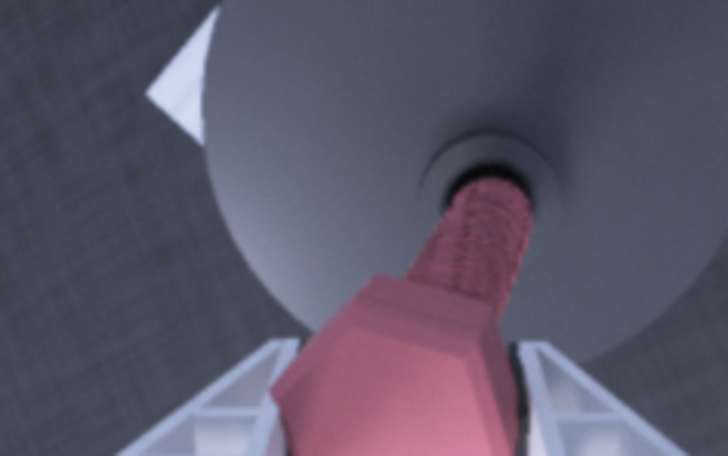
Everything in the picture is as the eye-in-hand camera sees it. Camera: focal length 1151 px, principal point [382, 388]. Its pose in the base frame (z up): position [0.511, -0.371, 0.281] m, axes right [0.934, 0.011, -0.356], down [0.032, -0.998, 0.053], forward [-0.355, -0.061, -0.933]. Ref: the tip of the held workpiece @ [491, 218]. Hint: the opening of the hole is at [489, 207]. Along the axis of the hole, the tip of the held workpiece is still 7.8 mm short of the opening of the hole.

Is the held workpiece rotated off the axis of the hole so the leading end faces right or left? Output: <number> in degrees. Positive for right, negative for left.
10
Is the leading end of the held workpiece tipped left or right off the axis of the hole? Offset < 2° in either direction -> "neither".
right
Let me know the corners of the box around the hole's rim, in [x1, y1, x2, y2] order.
[445, 163, 533, 249]
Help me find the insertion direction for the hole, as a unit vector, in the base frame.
[-0.31, 0.32, -0.89]
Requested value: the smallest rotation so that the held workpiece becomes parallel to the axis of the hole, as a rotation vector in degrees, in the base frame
[1, 9, 3]
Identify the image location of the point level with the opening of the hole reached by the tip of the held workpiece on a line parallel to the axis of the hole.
[489, 208]
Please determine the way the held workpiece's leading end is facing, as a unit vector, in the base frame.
[-0.14, 0.31, -0.94]
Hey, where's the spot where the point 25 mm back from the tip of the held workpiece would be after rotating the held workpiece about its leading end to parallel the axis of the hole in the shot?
[500, 253]
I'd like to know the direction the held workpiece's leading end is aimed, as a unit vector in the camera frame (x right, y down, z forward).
[0.20, -0.37, 0.91]
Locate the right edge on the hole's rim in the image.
[533, 207]
